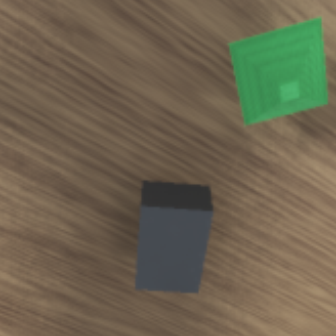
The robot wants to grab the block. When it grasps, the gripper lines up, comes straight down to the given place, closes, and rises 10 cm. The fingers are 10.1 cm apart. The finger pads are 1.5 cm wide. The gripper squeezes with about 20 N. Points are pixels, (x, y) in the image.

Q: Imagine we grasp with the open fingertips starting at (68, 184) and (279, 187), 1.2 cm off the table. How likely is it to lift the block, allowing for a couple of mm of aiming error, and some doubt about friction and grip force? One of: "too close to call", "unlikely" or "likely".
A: too close to call
